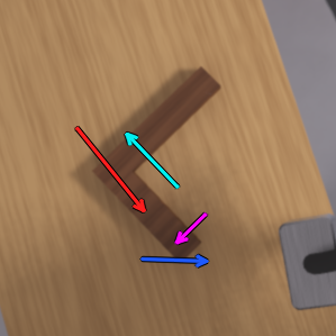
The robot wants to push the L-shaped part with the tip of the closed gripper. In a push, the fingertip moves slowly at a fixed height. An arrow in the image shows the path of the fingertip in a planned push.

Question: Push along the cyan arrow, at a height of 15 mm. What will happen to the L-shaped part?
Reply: It slides along with almost no turn.
